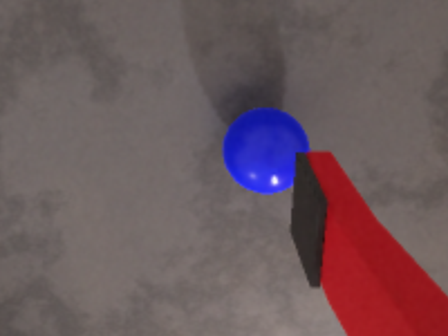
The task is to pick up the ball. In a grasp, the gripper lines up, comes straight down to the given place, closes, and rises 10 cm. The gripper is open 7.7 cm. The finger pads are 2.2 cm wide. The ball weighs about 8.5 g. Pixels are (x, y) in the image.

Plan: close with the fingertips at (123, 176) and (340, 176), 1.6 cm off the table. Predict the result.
It's held firmly, and lifts cleanly.
